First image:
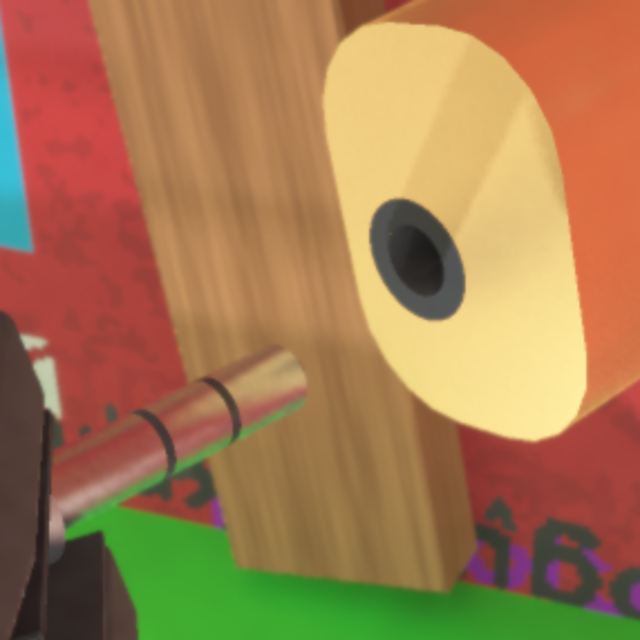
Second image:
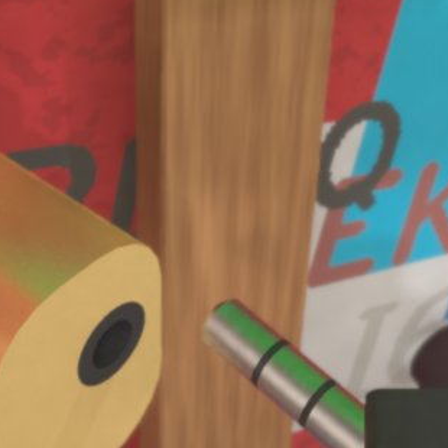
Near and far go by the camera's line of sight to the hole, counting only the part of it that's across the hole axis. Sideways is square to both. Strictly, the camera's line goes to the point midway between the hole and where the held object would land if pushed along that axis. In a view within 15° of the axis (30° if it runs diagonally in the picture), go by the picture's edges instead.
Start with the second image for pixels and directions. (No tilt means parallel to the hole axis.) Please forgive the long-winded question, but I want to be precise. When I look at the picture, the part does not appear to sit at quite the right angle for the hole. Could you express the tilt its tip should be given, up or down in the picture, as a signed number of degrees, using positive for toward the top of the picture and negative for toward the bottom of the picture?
-6°

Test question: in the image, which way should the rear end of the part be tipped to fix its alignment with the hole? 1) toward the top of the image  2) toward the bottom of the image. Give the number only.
1

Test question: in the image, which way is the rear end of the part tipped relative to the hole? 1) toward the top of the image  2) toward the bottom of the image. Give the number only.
2

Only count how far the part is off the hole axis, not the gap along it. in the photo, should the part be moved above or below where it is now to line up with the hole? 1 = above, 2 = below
2

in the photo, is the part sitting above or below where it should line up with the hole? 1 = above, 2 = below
1
